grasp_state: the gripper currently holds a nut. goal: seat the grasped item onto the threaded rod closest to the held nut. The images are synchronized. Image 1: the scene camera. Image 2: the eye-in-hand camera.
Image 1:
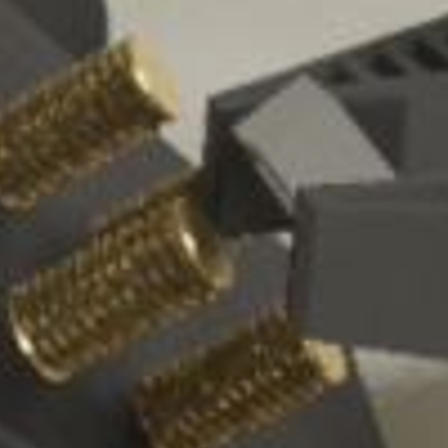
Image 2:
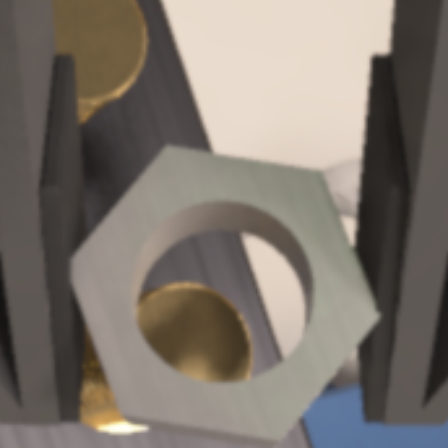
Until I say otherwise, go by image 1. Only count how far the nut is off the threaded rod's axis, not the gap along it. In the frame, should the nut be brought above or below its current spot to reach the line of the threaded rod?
Above
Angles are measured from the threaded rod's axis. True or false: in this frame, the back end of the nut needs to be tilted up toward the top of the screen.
False
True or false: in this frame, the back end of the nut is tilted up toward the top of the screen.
True
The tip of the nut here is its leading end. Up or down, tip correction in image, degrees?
Up 8.6°
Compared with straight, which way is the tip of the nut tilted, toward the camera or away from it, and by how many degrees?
Toward the camera, 19.1°
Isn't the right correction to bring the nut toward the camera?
Yes
